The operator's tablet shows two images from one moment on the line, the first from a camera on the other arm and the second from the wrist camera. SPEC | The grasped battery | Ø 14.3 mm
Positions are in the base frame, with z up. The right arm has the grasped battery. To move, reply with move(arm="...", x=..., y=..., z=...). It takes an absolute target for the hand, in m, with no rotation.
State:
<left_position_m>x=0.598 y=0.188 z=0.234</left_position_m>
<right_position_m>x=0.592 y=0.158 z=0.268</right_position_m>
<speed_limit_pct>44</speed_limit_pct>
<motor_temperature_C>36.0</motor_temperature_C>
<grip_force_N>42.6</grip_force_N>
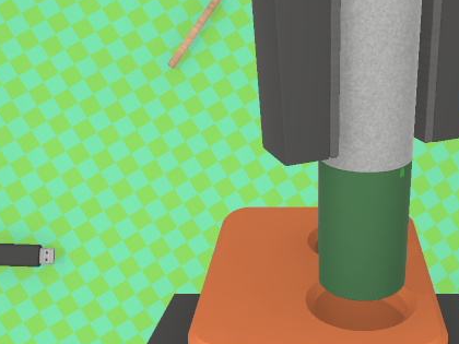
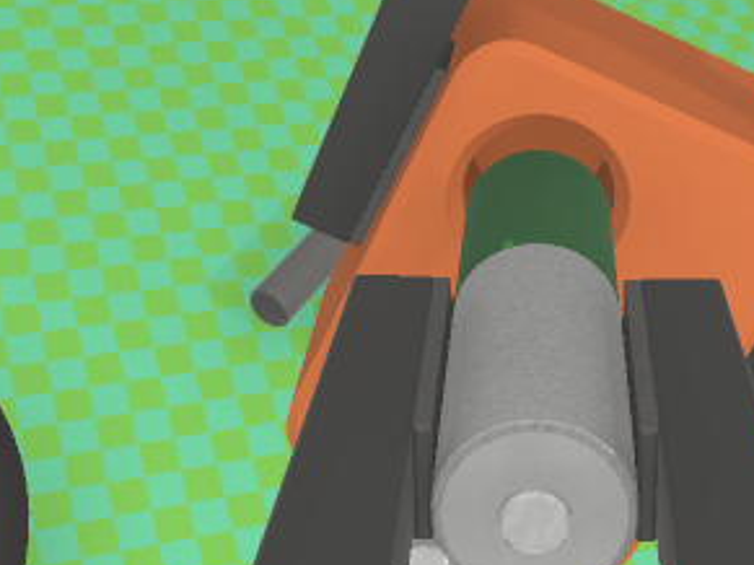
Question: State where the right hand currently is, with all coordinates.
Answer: x=0.592 y=0.158 z=0.268
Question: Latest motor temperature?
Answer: 36.0 C
